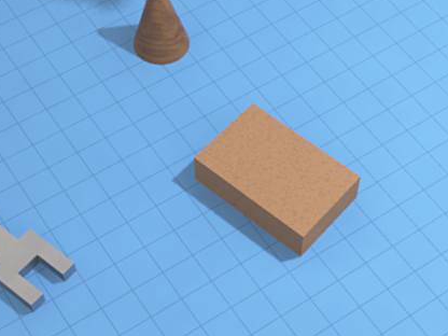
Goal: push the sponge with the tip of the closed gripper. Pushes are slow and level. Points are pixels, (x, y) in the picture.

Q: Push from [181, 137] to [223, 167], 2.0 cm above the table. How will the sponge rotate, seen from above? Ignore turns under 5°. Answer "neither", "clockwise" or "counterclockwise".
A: counterclockwise
